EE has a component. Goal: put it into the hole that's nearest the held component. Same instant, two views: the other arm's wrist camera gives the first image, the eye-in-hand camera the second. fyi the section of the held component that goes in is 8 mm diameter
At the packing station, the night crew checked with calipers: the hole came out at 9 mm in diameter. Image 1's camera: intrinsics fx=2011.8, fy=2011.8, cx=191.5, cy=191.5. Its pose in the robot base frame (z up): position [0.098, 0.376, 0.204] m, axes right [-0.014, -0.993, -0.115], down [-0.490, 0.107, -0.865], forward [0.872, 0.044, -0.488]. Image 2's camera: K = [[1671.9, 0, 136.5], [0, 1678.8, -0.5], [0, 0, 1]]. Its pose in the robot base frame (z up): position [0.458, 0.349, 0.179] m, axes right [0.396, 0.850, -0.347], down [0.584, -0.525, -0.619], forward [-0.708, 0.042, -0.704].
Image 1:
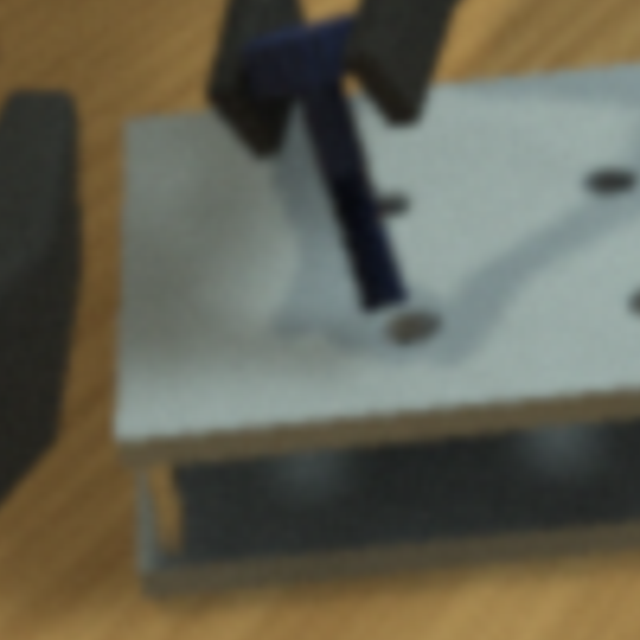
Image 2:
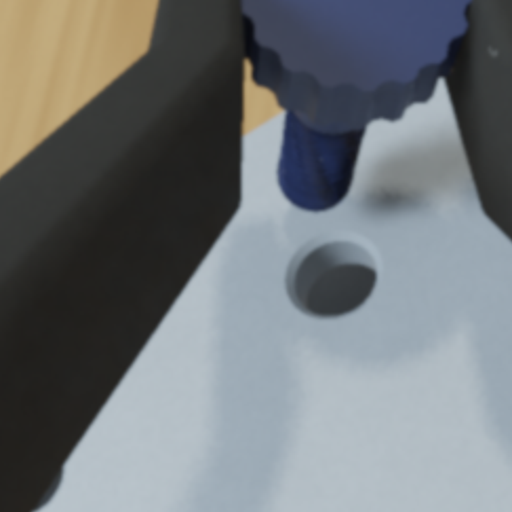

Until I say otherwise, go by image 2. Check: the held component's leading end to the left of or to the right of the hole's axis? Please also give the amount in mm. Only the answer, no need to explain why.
right, 2.8 mm
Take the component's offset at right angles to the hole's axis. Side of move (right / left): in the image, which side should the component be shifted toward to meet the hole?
Left
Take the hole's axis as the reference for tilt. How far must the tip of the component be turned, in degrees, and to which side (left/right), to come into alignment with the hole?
13 degrees, right
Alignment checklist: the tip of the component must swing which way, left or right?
right
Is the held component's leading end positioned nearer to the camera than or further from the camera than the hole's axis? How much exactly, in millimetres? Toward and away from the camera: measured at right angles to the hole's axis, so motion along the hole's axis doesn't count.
further, 6.3 mm
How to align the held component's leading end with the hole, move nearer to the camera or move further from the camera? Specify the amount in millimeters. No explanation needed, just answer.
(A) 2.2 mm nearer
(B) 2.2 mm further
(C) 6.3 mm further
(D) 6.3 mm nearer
D
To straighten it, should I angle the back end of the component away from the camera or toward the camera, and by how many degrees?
Away from the camera, 20 degrees
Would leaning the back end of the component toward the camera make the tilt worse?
Yes
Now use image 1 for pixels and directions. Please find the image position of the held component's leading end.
(385, 304)
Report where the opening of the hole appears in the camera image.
(407, 325)
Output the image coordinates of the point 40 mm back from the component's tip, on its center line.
(308, 50)
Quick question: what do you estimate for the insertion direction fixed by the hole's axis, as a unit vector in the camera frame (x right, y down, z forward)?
[0.11, 0.87, 0.49]
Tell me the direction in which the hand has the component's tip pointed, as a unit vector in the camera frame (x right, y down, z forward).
[0.30, 0.95, 0.13]
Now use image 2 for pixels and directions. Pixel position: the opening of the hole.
(333, 274)
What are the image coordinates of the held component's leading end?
(314, 177)
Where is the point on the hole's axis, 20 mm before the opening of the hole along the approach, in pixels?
(278, 169)
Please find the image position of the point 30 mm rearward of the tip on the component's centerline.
(339, 53)
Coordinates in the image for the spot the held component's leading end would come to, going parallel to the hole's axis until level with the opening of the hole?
(334, 218)
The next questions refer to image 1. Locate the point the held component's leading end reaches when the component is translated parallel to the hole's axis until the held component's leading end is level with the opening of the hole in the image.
(388, 348)
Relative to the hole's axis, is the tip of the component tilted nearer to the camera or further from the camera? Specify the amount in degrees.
nearer, 21°
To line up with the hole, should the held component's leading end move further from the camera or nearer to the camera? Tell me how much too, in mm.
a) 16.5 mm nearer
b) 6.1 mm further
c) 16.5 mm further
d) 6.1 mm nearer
b
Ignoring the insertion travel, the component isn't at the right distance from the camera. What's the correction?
Move it farther from the camera.
